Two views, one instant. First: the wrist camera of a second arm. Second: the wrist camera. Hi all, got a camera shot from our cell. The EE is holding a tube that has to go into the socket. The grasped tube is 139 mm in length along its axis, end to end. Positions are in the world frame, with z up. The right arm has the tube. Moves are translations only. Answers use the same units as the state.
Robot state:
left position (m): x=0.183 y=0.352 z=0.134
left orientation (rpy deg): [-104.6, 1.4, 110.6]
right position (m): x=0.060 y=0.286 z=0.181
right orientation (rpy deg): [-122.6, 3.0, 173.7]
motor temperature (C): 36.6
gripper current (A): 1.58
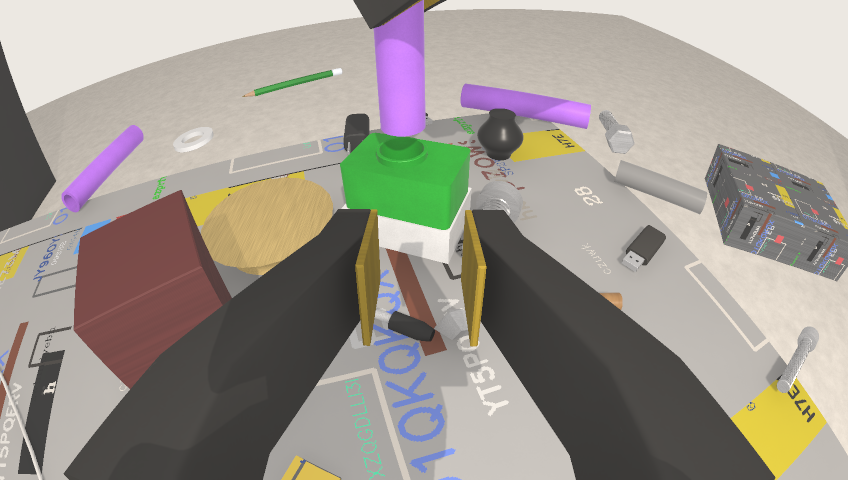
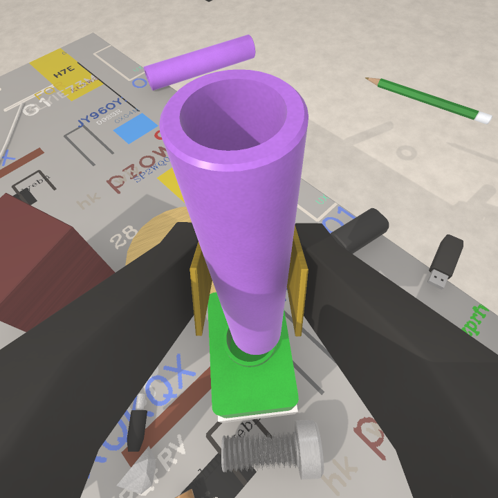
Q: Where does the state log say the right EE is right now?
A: x=0.060 y=0.286 z=0.181
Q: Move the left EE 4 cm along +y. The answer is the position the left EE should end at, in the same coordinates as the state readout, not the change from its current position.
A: x=0.183 y=0.392 z=0.134
